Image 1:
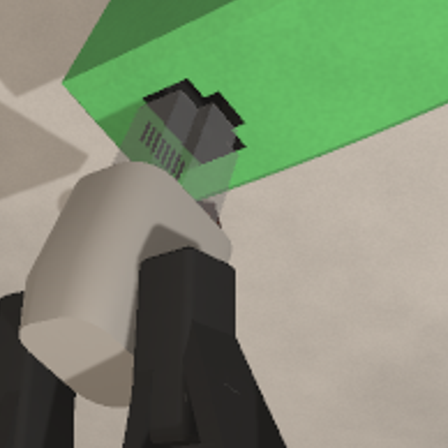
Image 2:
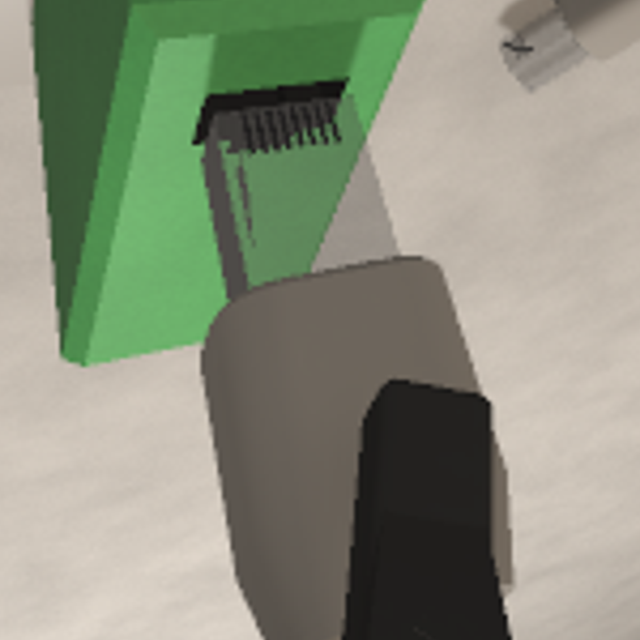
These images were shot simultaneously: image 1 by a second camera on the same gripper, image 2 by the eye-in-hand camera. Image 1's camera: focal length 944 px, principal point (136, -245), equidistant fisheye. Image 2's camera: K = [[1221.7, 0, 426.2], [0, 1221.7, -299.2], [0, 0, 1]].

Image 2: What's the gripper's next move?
It's lined up and straight, so slide it straight in.
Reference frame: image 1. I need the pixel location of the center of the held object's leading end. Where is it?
(189, 130)
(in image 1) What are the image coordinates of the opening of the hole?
(194, 123)
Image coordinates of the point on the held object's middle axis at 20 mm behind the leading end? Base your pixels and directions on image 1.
(140, 251)
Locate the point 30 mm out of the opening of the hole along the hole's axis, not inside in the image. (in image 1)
(117, 313)
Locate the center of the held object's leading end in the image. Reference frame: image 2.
(276, 126)
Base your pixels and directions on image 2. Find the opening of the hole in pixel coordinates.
(270, 111)
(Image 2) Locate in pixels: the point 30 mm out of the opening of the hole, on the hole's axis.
(368, 514)
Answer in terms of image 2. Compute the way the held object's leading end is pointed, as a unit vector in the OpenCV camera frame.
[-0.30, -0.64, 0.70]
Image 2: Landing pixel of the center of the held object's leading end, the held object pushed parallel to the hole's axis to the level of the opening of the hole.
(272, 110)
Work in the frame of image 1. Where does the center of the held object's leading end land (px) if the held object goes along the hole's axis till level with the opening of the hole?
(192, 122)
